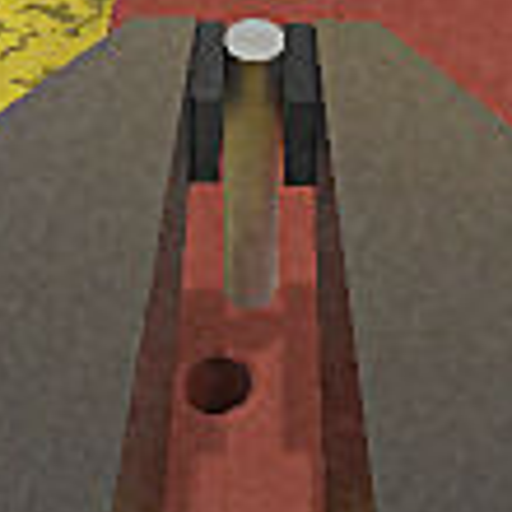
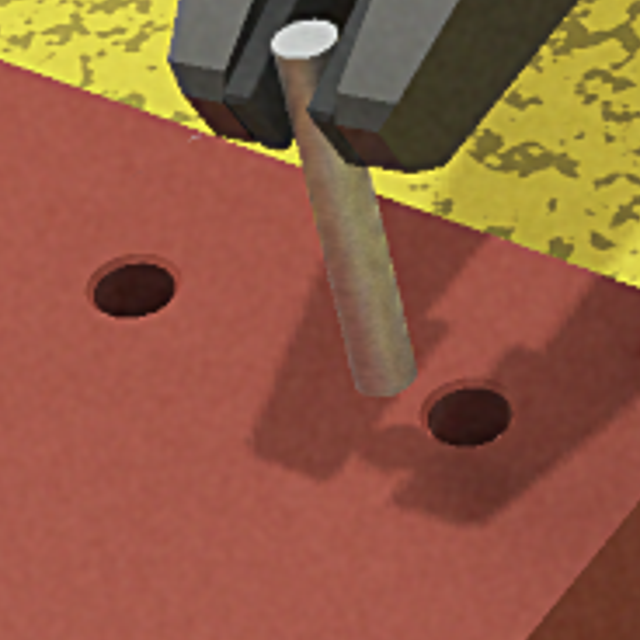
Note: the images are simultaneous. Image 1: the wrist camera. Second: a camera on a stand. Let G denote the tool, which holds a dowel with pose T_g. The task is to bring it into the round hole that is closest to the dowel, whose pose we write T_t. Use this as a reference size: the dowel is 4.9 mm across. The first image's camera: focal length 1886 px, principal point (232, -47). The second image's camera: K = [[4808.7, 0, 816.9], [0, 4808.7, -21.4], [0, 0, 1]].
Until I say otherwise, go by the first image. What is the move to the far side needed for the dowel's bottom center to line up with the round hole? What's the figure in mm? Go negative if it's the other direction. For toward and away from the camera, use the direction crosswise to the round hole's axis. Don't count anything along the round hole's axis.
-4.4
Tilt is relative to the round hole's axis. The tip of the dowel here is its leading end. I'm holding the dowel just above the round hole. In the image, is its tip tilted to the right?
No
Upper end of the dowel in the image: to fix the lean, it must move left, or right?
left
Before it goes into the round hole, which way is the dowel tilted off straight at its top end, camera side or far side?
Camera side
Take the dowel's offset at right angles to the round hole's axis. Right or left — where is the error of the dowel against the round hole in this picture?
Right
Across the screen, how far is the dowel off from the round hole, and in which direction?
4.5 mm to the right
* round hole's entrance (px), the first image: (215, 380)
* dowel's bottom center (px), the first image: (249, 288)
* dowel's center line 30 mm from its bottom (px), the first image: (254, 54)
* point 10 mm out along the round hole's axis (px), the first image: (202, 309)
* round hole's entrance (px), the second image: (469, 411)
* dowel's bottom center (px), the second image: (385, 377)
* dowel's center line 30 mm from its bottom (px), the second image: (309, 57)
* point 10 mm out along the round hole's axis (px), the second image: (457, 317)
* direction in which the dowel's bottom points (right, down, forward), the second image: [0.14, 0.83, 0.55]
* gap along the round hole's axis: 6.7 mm
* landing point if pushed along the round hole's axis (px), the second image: (394, 440)
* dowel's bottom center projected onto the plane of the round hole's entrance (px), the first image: (256, 335)
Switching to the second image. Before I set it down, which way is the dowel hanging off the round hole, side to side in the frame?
Left
